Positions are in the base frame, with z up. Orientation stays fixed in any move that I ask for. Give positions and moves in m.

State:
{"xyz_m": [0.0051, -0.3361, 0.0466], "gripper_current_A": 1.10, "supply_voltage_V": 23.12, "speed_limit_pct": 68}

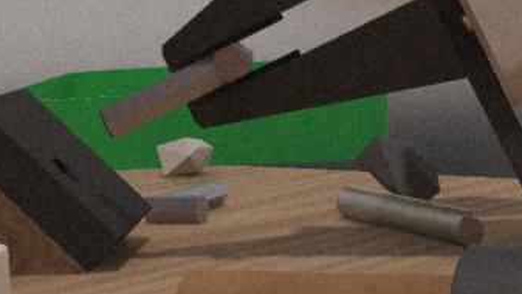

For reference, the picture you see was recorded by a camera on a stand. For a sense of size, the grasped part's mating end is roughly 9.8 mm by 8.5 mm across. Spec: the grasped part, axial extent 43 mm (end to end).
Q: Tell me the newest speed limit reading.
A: 68%
